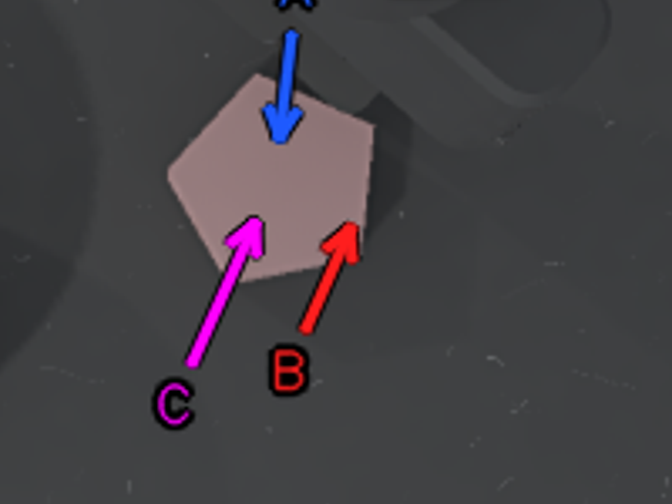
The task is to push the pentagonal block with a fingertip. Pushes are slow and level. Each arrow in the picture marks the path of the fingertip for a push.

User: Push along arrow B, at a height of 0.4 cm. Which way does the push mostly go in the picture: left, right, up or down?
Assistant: up

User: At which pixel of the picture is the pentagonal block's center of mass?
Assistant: (275, 184)

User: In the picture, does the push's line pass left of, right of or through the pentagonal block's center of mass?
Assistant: Right of it

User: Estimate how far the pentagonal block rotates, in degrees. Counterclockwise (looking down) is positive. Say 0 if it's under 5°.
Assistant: 36
